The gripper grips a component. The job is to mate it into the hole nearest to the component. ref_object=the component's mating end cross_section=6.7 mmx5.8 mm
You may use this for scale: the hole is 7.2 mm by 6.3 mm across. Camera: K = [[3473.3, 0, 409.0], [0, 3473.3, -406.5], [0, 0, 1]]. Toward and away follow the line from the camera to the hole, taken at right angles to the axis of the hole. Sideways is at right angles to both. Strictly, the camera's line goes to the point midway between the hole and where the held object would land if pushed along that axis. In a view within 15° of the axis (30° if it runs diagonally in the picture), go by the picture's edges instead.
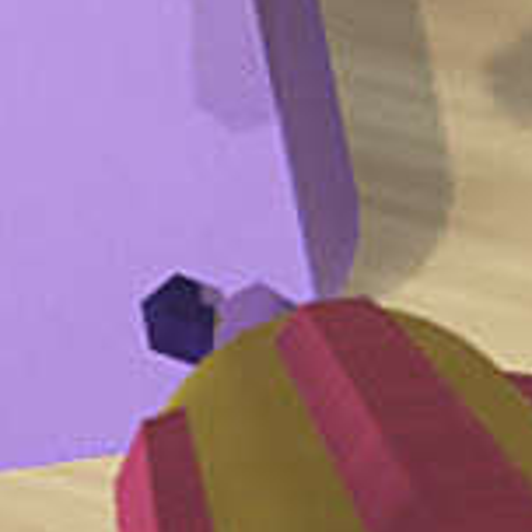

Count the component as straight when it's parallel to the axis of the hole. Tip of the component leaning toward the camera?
No
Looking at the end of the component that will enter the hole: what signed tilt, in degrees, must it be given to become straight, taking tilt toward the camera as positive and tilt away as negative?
17°
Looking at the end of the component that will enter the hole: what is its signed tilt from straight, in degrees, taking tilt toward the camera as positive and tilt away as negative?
-17°
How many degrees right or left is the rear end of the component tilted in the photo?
5° right.
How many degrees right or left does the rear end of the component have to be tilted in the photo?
5° left.
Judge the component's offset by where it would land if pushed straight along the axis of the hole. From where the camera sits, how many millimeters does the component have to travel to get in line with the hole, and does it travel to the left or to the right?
4.7 mm, to the left
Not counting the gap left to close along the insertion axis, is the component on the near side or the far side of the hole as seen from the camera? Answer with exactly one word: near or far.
near
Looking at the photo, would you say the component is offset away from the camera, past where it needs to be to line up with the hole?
No
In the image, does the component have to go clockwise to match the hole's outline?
No.
